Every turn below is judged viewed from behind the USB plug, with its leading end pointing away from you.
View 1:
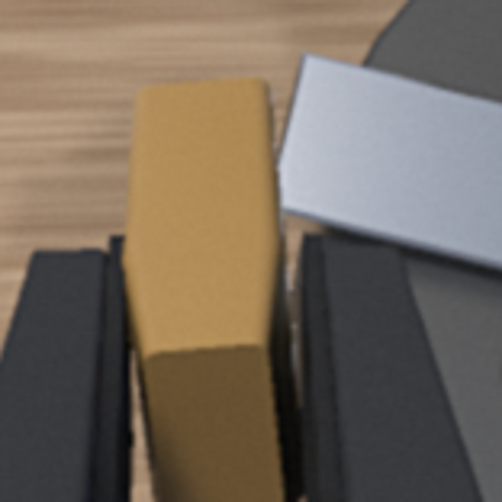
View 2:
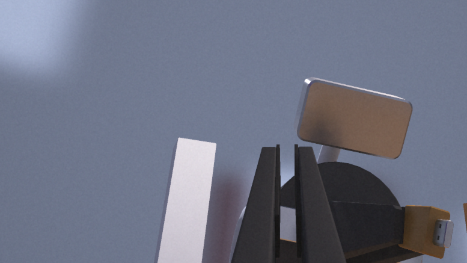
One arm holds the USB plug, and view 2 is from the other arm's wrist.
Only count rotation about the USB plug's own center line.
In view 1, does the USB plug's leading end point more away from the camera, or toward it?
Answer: away
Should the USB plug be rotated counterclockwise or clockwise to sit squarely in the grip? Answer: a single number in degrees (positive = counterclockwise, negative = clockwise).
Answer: -5
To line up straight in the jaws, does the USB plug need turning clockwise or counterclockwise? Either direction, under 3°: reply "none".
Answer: clockwise
